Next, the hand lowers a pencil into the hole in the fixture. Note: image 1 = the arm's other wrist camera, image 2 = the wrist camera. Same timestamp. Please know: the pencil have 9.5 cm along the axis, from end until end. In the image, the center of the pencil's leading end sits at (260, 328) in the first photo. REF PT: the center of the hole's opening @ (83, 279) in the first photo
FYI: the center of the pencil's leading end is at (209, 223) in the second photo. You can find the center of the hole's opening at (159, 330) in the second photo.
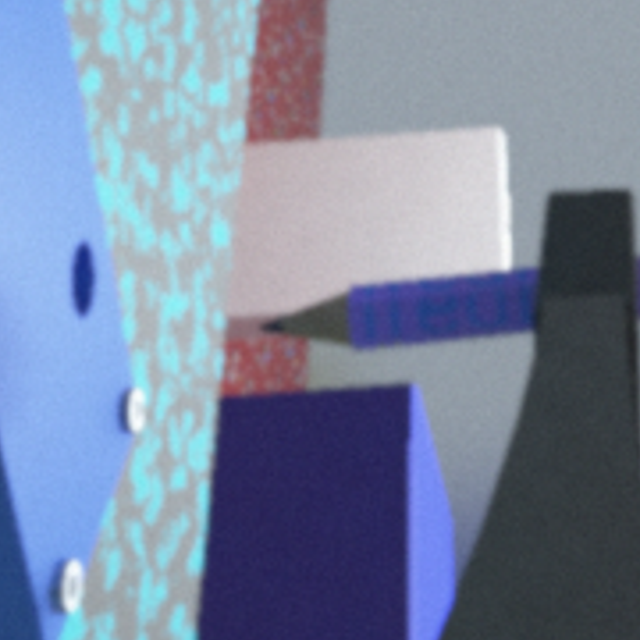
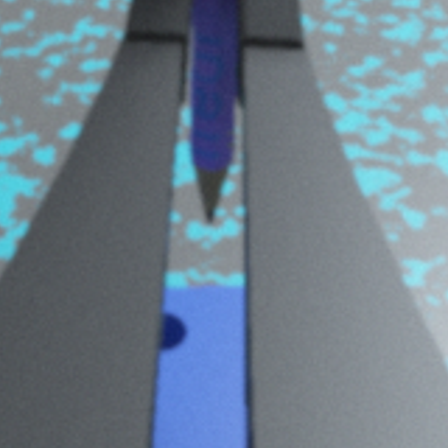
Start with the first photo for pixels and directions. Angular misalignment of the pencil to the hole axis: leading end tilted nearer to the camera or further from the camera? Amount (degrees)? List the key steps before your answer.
If it were straight, the pencil would be seen about 79° from end-on
It's seen about 80° from end-on
Its back end leans 80 - 79 = 1° further from the camera, so its leading end points nearer to the camera
So: 1° nearer

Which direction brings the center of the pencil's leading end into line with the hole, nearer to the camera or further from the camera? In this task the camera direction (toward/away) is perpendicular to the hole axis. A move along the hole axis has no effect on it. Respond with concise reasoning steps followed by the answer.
The first photo: leading end at (260, 328), hole at (83, 279)
The second photo: leading end at (209, 223), hole at (159, 330)
Let g be the gap along the axis, d the offset away from the first photo's camera, and s the offset downward in the first photo
s ≈ 6.6 mm
In the first photo it looks 18.8 mm out along the axis: 0.95 g + 0.3 d - 0.01 s = 18.8
In the second photo it looks 6.9 mm across the axis (right is positive): 0.49 d + 0.87 s = 6.9
Solving: g = 19.1 mm, d = 2.4 mm
So: Nearer

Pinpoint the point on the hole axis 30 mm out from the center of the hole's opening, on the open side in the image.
(353, 260)

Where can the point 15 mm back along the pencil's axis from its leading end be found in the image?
(394, 313)

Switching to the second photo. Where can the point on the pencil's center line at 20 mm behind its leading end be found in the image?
(213, 95)

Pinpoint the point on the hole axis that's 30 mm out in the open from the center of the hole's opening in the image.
(166, 148)

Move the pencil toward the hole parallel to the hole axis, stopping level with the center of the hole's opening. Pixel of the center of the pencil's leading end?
(204, 338)

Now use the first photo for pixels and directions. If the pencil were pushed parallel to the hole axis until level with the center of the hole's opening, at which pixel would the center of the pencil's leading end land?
(88, 340)

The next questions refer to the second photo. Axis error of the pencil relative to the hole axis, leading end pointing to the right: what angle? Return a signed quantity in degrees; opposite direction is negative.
1
